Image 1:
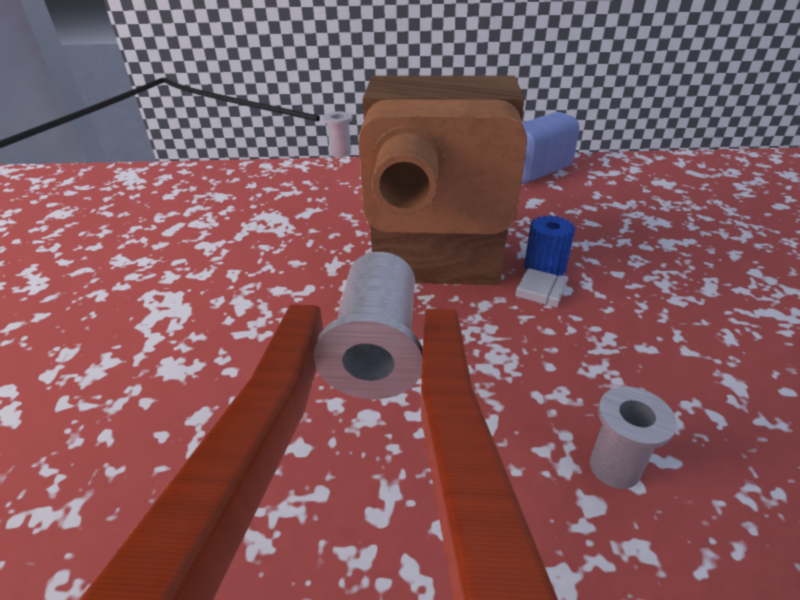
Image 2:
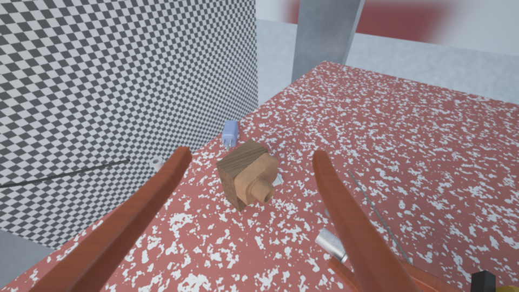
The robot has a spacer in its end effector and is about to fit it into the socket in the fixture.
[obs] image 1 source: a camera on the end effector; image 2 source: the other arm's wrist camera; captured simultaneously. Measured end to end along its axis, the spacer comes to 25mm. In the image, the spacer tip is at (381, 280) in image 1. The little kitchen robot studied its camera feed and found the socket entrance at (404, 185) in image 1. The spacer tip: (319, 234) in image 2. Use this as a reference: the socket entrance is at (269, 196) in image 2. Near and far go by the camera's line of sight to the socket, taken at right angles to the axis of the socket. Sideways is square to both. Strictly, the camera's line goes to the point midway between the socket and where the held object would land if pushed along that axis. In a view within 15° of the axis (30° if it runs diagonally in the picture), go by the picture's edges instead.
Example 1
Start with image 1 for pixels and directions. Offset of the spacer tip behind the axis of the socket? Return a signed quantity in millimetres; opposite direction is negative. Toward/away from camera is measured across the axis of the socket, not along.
-5.9

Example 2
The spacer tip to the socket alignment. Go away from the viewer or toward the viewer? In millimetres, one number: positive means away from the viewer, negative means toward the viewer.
5.9

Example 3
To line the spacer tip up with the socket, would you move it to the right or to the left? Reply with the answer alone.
right

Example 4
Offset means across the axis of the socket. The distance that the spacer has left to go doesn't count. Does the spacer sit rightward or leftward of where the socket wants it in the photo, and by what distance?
Leftward, 2.3 mm

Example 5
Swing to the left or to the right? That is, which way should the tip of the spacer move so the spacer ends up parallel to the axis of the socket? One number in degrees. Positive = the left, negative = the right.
0

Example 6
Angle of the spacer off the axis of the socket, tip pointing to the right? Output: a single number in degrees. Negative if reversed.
0
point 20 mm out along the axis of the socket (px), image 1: (400, 216)
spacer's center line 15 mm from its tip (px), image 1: (374, 325)
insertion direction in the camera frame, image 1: [0.07, -0.62, 0.78]
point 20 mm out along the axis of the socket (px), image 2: (283, 207)
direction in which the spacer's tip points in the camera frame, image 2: [-0.74, -0.47, 0.49]
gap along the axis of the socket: 60.0 mm
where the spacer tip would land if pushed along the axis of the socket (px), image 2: (268, 193)
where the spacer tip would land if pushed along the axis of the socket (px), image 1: (399, 167)
